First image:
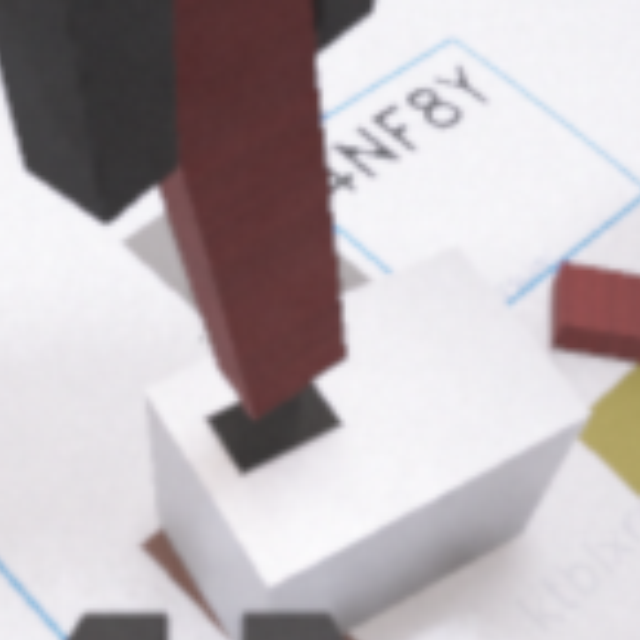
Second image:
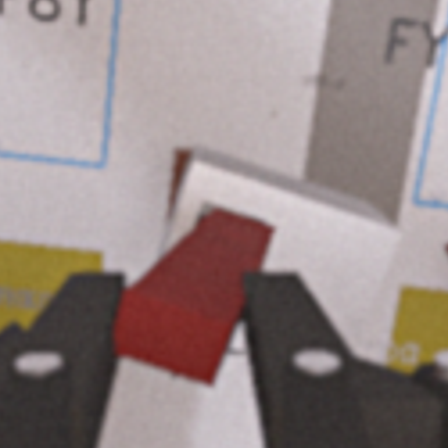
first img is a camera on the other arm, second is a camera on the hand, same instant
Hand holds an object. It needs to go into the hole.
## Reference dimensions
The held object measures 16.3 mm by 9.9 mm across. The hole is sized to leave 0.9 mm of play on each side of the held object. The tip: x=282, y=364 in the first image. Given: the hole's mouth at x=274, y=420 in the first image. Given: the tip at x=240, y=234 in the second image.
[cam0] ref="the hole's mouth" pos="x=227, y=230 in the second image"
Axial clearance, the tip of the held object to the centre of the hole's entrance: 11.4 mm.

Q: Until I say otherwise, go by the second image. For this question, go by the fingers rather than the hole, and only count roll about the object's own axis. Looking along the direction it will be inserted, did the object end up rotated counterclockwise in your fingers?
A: No

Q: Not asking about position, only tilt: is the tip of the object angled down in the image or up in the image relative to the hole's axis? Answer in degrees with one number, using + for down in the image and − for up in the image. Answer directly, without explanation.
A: 2

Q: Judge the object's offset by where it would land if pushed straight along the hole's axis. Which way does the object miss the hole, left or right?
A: right

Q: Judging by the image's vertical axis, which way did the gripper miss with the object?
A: Up

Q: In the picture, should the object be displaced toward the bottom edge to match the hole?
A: Yes

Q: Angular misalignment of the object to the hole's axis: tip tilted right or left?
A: right

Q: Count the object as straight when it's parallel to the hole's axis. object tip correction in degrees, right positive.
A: -10
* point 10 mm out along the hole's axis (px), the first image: x=277, y=387
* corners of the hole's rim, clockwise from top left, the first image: x=202, y=417, x=304, y=367, x=345, y=424, x=241, y=477
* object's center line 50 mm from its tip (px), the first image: x=239, y=166
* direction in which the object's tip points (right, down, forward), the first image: [0.13, 0.24, 0.96]
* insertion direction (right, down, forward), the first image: [-0.02, 0.34, 0.94]
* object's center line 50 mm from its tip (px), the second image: x=210, y=279
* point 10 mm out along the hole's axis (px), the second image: x=229, y=238
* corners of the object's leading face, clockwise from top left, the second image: x=215, y=206, x=277, y=226, x=265, y=262, x=204, y=243
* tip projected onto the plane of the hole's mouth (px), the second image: x=238, y=225
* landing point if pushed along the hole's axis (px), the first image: x=278, y=404
